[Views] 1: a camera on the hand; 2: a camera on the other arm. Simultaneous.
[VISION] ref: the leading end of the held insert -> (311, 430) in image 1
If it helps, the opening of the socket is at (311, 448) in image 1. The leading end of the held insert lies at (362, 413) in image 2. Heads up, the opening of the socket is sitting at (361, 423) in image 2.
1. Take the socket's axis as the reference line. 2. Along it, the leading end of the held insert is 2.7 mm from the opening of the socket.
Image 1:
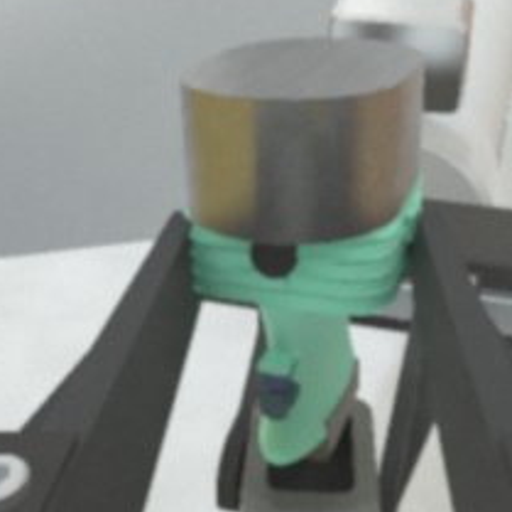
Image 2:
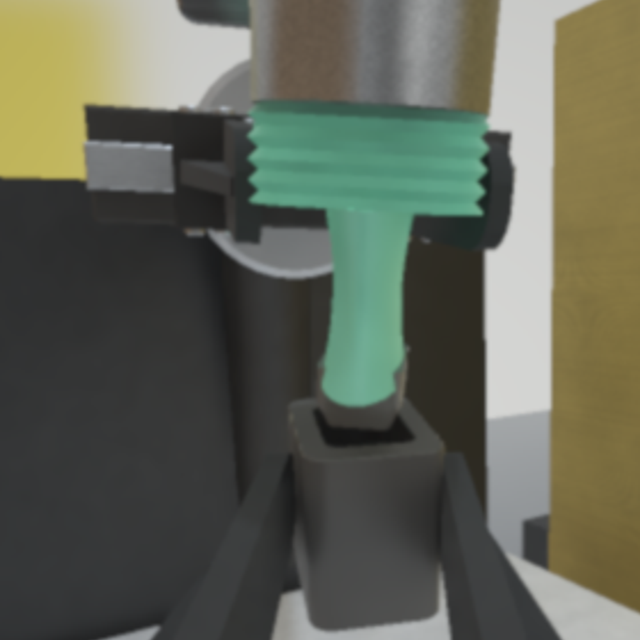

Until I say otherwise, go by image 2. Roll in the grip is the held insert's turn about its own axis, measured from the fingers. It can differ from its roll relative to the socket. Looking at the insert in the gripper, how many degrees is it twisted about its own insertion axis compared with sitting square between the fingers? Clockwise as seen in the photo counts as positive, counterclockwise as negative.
16°
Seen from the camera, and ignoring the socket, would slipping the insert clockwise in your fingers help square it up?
No
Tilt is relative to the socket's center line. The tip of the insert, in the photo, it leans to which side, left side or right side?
left
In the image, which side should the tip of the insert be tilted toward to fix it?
Right
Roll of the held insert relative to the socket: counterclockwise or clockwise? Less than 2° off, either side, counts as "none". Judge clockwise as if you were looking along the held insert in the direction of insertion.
Clockwise
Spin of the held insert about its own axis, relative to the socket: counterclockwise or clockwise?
Clockwise
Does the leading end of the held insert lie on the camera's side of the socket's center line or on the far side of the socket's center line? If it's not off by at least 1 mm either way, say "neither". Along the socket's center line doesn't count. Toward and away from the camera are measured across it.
Camera's side
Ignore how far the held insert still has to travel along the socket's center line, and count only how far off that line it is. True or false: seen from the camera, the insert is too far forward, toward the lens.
True
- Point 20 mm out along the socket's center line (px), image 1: (315, 361)
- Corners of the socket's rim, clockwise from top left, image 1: (274, 408), (350, 412), (353, 493), (266, 489)
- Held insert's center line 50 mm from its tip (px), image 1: (310, 193)
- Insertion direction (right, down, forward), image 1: [-0.04, 0.94, 0.35]
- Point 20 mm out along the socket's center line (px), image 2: (359, 319)
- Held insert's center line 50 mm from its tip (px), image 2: (375, 124)
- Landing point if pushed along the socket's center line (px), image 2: (362, 426)
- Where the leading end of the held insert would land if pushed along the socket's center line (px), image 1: (311, 441)
